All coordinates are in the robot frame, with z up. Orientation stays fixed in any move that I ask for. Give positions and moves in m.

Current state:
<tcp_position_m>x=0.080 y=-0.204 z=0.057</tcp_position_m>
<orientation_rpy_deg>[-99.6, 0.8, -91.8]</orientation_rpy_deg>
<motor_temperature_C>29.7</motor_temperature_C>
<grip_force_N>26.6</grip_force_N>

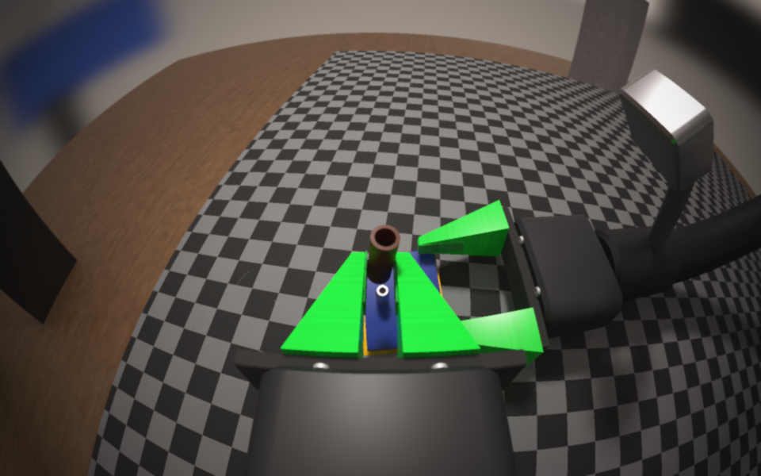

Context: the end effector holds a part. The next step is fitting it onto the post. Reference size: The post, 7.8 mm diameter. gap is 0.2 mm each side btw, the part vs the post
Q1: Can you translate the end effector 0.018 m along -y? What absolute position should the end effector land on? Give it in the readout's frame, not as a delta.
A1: x=0.080 y=-0.222 z=0.057
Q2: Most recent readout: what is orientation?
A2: [-99.6, 0.8, -91.8]
